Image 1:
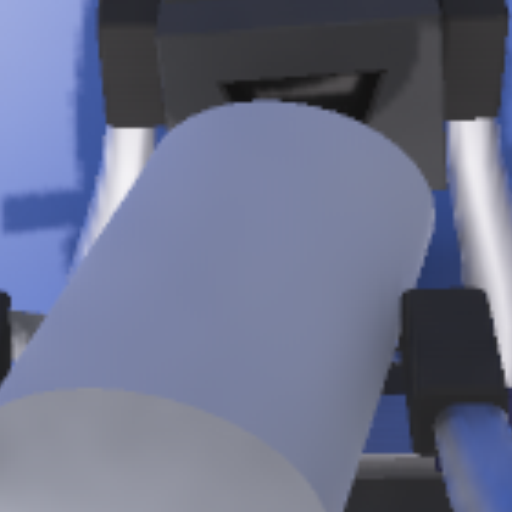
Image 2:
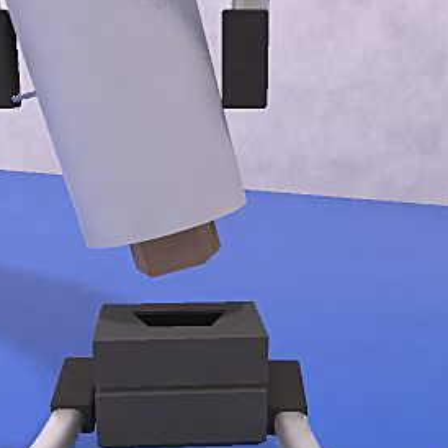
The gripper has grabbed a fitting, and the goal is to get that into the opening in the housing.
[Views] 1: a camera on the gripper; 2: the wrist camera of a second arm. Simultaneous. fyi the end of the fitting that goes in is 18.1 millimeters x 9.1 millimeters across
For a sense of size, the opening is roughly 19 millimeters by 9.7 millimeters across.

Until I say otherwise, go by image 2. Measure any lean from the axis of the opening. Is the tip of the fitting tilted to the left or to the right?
The tip is tilted to the right.
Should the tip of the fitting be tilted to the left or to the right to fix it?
The tip should be tilted to the left.
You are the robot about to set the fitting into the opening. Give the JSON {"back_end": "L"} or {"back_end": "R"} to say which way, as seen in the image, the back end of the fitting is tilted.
{"back_end": "L"}
